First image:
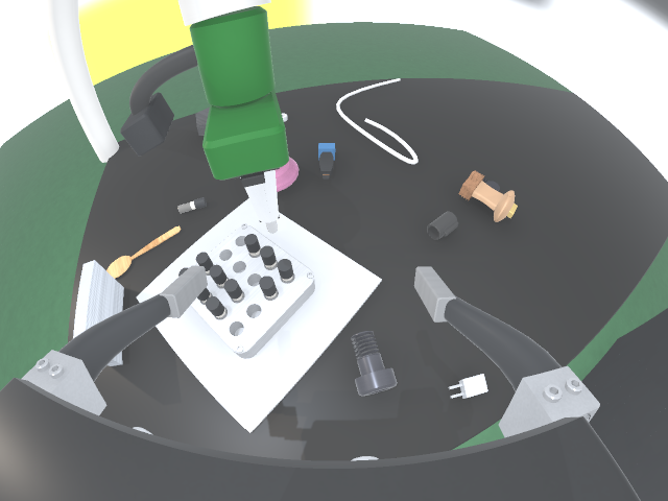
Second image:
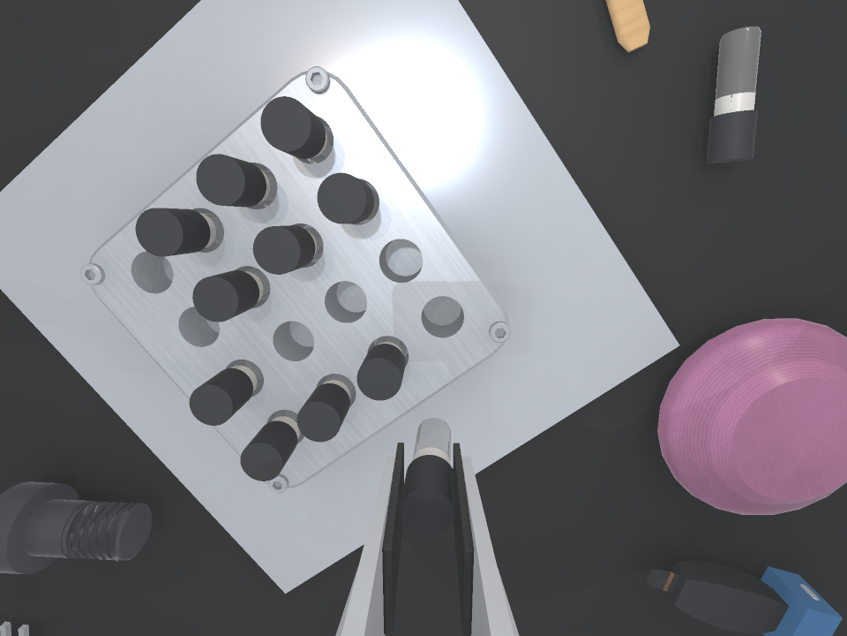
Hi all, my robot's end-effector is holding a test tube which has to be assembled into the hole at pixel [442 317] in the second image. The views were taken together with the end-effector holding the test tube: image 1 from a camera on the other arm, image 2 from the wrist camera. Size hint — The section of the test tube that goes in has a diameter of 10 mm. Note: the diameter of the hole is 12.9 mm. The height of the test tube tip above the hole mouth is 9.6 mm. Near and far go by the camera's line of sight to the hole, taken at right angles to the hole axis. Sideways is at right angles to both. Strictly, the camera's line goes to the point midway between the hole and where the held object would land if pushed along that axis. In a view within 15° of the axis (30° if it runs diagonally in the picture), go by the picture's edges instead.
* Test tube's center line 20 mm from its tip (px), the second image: (430, 470)
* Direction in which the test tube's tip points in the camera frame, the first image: [-0.03, 0.54, 0.84]

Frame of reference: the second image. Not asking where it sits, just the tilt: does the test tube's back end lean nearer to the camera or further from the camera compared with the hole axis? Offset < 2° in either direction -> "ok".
ok
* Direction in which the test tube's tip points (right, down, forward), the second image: [0.07, -0.24, 0.97]
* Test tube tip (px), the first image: (272, 229)
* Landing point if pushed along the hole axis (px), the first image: (274, 235)

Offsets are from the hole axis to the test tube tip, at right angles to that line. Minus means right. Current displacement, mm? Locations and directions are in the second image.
3 mm

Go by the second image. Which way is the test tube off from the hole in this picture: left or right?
left
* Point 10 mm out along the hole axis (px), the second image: (443, 325)
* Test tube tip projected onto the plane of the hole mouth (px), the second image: (434, 417)
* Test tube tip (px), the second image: (434, 431)

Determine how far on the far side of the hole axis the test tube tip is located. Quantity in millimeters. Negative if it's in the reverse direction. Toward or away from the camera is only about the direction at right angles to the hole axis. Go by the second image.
33

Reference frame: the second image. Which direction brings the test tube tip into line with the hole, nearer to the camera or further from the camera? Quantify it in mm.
33 mm nearer
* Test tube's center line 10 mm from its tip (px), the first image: (271, 222)
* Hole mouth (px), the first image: (241, 240)
